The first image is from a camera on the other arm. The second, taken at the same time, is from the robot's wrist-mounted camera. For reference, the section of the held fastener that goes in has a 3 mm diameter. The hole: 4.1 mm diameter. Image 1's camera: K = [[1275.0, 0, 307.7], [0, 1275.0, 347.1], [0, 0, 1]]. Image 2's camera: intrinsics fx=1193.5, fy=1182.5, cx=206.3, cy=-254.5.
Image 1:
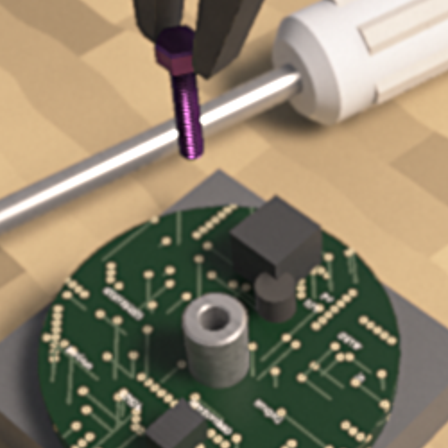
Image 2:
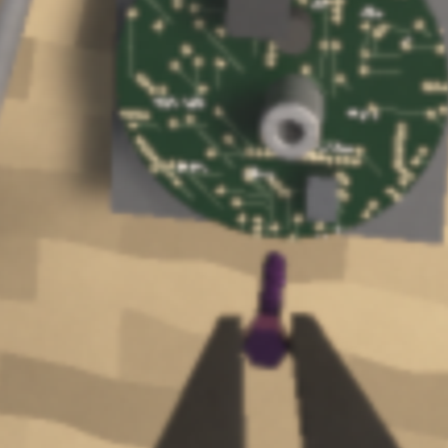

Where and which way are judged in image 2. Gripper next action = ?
It's lined up and straight, so slide it straight in.
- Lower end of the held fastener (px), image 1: (191, 151)
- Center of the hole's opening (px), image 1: (214, 317)
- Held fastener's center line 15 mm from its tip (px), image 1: (180, 50)
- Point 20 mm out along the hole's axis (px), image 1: (203, 220)
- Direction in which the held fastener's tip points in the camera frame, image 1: [0.00, 0.56, 0.83]
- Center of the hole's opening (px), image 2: (290, 132)
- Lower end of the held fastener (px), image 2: (274, 262)
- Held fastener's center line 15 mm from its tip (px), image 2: (265, 342)
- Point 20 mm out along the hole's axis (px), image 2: (281, 204)
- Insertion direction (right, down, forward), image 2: [0.12, -0.14, 0.98]
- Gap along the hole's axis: 32.4 mm
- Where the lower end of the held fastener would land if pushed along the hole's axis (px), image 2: (289, 135)
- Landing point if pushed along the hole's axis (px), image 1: (211, 319)

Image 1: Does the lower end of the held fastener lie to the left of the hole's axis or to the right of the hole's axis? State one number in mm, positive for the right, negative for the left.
-0.4
